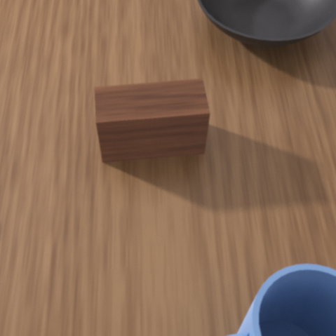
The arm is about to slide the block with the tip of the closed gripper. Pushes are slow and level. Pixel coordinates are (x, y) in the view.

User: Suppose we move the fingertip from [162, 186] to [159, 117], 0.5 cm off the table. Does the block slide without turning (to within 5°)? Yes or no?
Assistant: No
